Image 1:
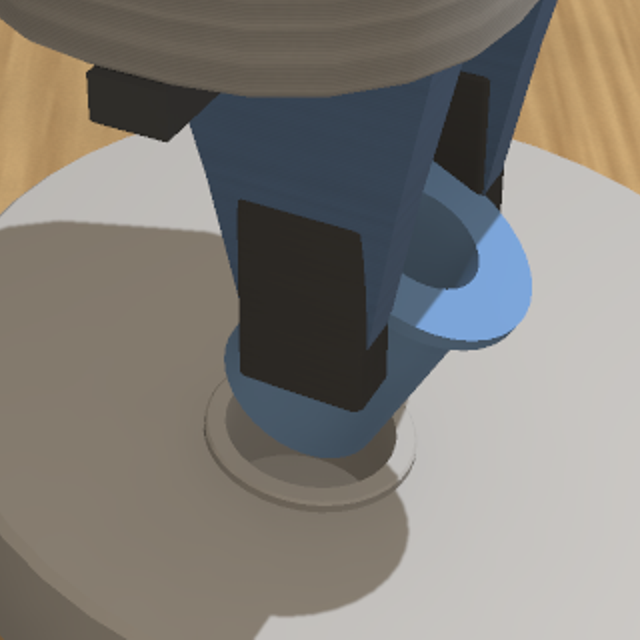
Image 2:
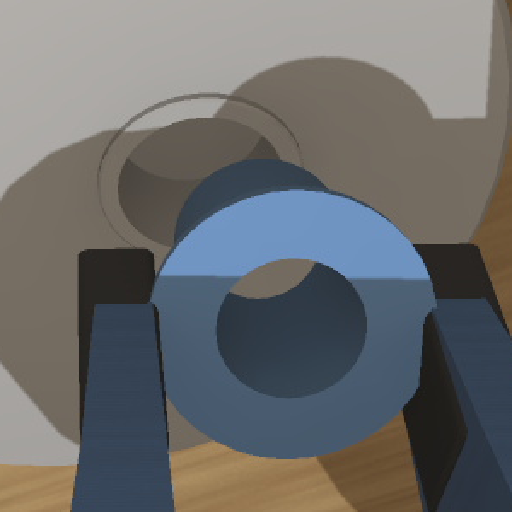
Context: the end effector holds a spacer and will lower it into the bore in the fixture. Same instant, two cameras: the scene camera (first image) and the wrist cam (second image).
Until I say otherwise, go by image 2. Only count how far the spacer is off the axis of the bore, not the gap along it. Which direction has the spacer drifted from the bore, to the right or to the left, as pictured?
It has drifted to the right.

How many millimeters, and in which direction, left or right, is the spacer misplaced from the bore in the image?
7 mm, right

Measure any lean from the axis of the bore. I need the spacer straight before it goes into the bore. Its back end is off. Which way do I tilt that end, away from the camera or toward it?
Away from the camera.
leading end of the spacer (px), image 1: [302, 383]
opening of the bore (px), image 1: [310, 425]
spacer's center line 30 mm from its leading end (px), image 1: [413, 246]
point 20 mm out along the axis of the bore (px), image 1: [326, 317]
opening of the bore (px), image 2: [201, 187]
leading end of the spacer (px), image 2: [259, 241]
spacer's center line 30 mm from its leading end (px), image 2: [288, 323]
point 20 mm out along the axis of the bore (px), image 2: [215, 278]
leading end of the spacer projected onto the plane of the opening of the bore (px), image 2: [247, 183]
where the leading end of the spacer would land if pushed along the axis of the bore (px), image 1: [292, 454]
